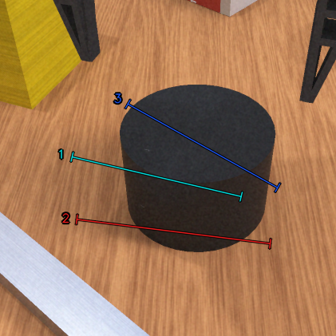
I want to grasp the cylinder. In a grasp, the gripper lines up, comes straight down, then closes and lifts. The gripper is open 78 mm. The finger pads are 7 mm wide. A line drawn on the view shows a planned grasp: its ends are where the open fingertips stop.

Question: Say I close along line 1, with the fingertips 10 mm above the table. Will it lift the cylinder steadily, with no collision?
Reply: No
